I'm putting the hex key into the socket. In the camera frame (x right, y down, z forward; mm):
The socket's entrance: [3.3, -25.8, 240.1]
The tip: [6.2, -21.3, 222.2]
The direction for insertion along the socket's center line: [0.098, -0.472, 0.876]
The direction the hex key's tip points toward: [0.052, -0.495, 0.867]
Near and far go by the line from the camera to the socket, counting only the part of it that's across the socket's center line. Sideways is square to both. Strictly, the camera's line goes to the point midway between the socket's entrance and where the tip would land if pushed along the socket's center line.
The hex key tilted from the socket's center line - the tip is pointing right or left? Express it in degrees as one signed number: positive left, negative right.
3
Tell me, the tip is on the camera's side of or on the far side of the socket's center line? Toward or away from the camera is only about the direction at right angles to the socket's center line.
camera's side
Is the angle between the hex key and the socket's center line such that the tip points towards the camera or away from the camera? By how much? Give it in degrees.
1° towards
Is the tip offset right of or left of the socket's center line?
right
